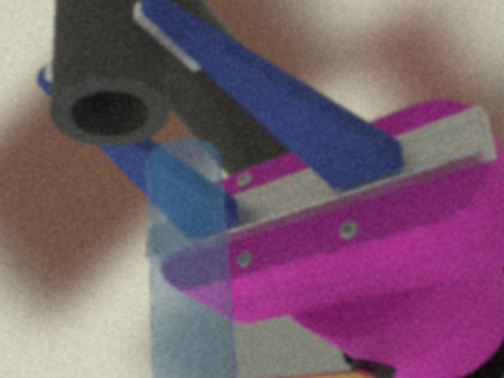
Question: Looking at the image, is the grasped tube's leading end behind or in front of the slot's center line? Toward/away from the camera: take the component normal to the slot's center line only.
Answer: In front
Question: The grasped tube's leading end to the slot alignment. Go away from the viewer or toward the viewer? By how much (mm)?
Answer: 7.9 mm away
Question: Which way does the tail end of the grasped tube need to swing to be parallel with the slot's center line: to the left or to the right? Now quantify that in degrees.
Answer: 0°
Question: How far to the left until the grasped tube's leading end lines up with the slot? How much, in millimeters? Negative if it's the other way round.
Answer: 15.5
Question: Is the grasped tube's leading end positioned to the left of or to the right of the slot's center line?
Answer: Right
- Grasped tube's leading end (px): [183, 155]
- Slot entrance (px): [109, 114]
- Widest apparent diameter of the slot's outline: 79 px
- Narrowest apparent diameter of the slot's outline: 45 px
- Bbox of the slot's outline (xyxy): [69, 90, 149, 136]
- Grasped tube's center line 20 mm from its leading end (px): [187, 245]
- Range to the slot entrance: 15.2 cm
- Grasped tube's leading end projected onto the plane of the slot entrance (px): [179, 90]
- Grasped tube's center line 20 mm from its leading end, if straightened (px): [187, 245]
